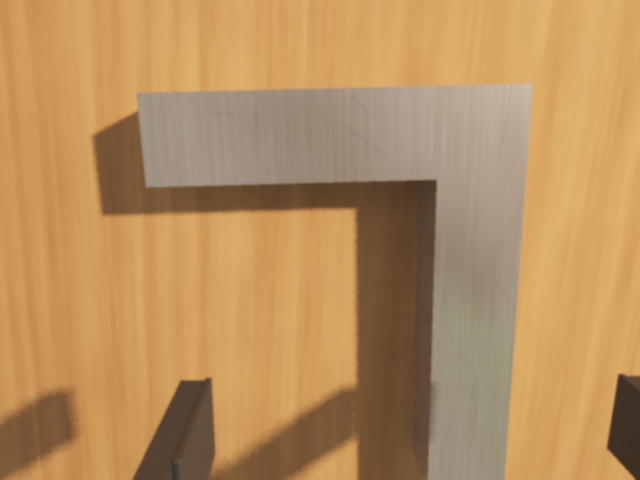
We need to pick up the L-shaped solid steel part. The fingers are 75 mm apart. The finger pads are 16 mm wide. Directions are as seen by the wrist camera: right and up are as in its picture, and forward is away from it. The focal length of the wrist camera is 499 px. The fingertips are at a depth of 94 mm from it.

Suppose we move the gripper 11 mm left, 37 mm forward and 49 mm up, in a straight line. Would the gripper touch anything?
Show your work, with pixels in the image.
Path of the gripper's tip: [414, 413] to [344, 176]
Height above the table: 54 mm to 7 mm
After 45 mm, a finger hits the L-shaped solid steel part at [521, 197].
Answer: Yes.
